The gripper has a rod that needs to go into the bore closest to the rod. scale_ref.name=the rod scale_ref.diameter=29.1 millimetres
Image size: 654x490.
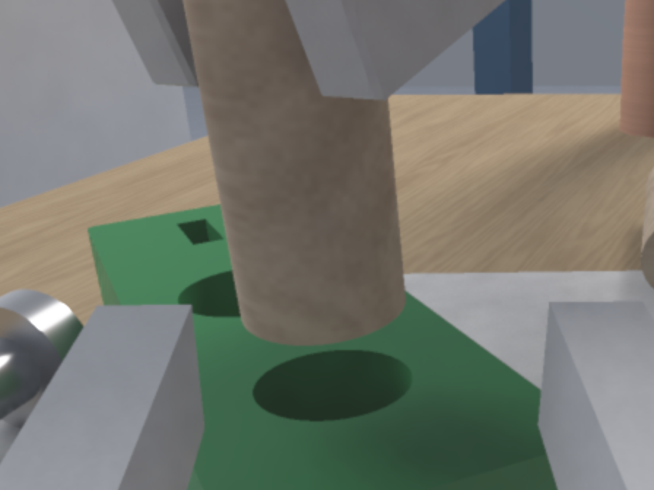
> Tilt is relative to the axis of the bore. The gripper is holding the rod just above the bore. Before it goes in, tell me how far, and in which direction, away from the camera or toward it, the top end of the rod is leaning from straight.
5 degrees, toward the camera
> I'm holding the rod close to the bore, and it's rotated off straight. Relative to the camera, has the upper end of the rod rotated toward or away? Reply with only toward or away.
toward
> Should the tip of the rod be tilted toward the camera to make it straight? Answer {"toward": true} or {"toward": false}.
{"toward": true}
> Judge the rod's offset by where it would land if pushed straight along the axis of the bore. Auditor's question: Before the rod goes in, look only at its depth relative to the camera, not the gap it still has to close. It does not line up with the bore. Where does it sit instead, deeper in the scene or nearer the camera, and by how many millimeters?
Nearer the camera, 7.3 mm
